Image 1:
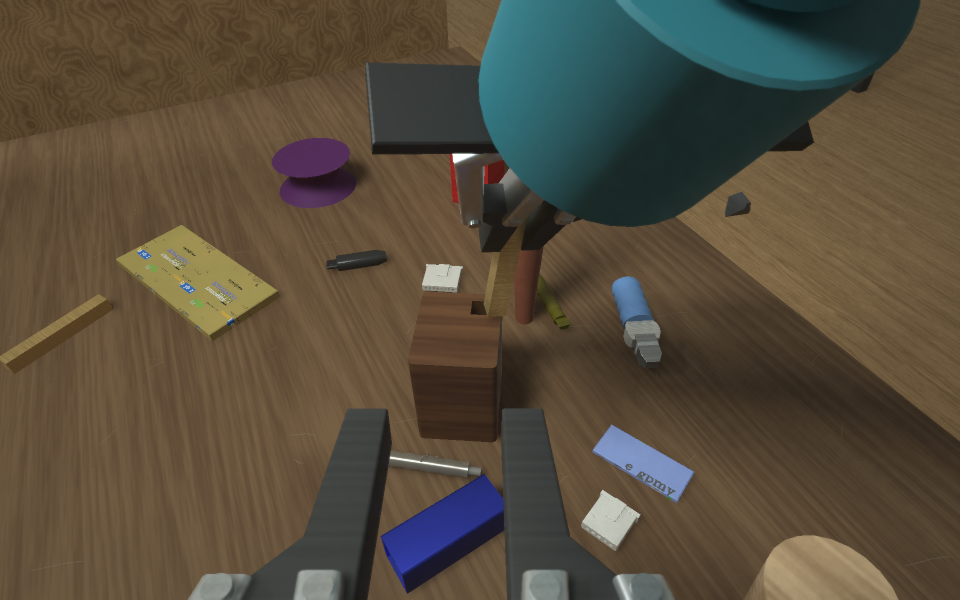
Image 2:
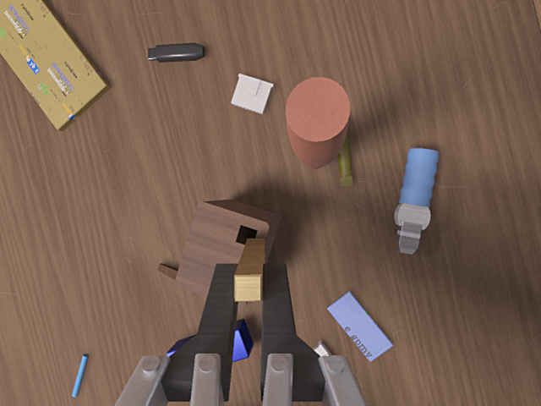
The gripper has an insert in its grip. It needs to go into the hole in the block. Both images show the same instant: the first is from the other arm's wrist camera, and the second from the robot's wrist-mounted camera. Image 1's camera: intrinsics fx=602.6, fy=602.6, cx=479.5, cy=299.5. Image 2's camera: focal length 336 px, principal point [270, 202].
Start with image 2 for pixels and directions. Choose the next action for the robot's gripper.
Swing the insert's tail end 7.6° to the left and 3.0° toward the top of the picture, pivoting on its leading end. Twist it 17.3° clockwise, as seen from its tail end. Move the insert 5.5 mm to the left and 5.2 mm toward the top of the picture. Then slide it straight in.
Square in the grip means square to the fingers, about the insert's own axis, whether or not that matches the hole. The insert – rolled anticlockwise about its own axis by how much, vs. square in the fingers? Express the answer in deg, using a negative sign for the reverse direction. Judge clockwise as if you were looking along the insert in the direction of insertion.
0.3
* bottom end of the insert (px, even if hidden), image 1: [494, 310]
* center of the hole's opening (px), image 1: [481, 308]
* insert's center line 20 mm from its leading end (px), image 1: [500, 280]
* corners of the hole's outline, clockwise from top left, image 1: [472, 300], [491, 301], [490, 315], [470, 314]
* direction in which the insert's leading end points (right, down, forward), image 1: [-0.12, 0.70, 0.70]
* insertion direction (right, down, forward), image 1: [0.02, 0.72, 0.69]
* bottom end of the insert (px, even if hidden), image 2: [256, 246]
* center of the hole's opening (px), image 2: [246, 236]
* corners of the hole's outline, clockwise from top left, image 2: [240, 224], [257, 230], [252, 247], [235, 241]
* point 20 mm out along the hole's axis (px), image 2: [237, 241]
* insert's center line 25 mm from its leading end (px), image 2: [254, 259]
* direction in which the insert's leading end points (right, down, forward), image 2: [0.00, -0.09, 1.00]
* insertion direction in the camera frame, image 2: [0.13, -0.03, 0.99]
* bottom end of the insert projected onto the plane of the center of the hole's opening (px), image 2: [257, 246]
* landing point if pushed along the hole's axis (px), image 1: [494, 313]
